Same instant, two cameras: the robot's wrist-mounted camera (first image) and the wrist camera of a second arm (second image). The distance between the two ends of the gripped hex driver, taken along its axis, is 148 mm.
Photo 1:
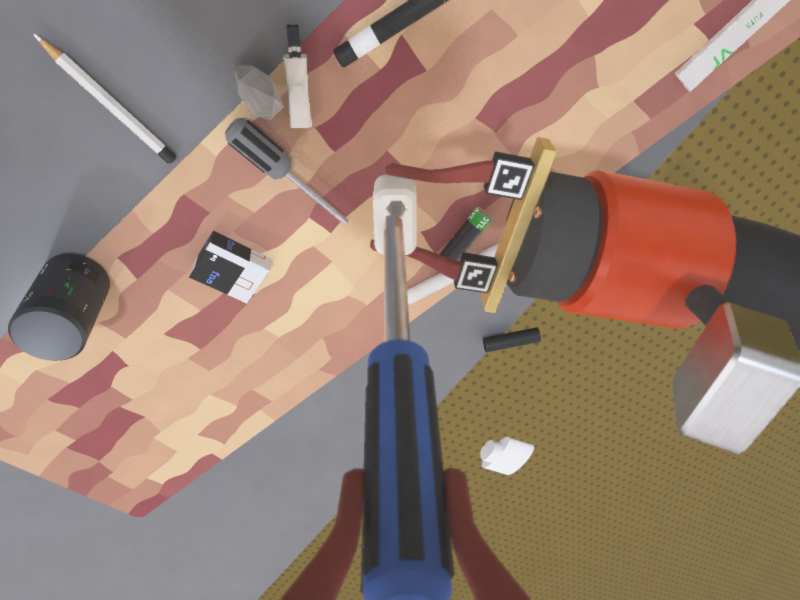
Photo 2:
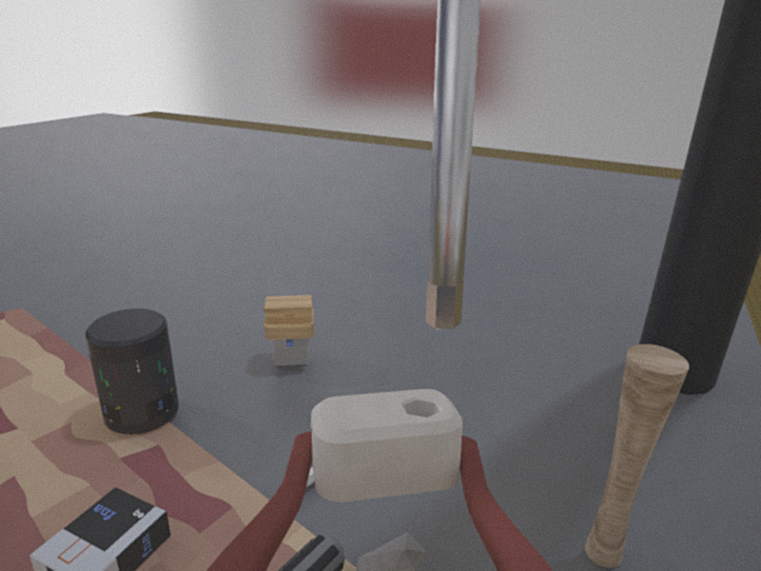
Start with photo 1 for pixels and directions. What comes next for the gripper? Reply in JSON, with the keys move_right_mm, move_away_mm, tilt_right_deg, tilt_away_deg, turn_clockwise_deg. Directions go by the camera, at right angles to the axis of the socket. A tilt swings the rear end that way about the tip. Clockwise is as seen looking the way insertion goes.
{"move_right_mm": 1.3, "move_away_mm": 4.6, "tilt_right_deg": -2, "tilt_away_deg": 0, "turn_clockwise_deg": 16}

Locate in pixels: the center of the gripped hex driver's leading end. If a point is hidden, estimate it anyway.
[393, 221]

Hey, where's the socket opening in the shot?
[396, 209]

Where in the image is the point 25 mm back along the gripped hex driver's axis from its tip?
[394, 256]

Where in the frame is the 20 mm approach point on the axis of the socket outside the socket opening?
[396, 233]

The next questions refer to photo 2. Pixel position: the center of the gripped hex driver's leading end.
[443, 324]

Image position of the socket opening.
[421, 406]

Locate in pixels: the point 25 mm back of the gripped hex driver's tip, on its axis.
[448, 210]

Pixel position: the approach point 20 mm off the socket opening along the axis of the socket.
[424, 322]

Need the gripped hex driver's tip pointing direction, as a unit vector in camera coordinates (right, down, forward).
[-0.01, 0.95, 0.32]

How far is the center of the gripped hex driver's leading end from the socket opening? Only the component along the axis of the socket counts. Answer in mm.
18.8 mm

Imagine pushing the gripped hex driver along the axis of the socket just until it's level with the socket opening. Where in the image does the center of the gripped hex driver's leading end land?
[439, 402]

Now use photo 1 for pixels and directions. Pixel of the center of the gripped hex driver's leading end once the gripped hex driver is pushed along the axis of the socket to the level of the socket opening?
[393, 199]

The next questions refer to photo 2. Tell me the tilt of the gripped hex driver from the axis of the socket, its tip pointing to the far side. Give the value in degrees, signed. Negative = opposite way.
2
